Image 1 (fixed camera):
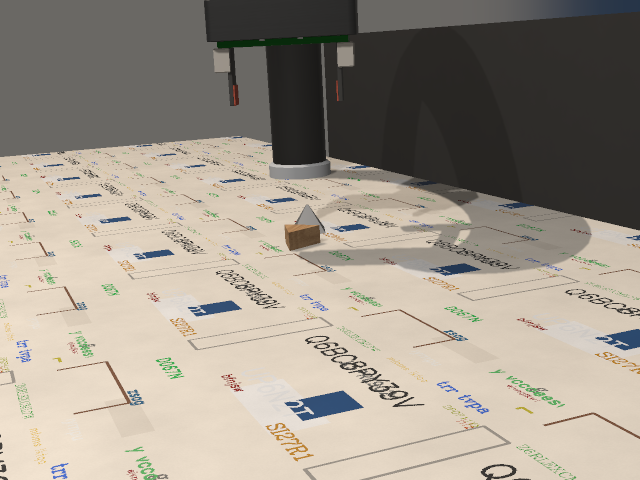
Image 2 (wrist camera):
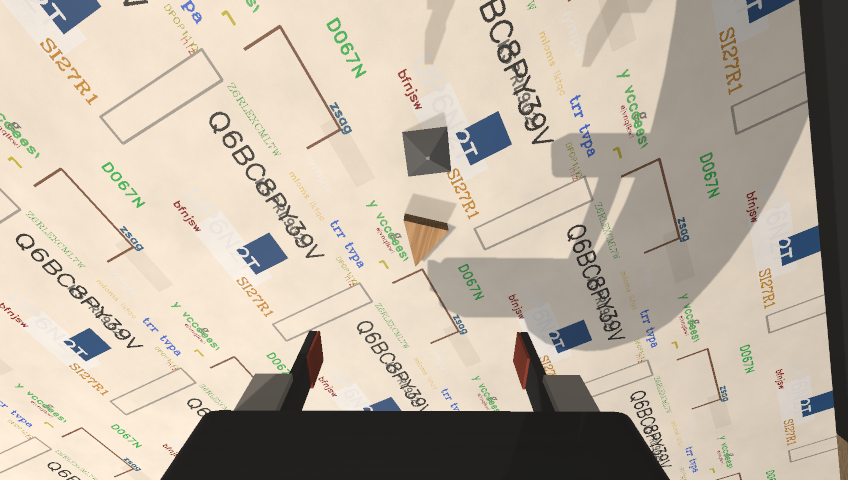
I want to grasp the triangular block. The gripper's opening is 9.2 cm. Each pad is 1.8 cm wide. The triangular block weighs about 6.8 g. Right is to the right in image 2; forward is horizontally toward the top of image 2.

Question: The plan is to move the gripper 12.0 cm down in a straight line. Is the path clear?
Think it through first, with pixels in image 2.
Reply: Path of the gripper's tip: [418, 346] to [419, 245]
Height above the table: 13.4 cm to 1.4 cm
Nothing is in the way.
Answer: Yes.
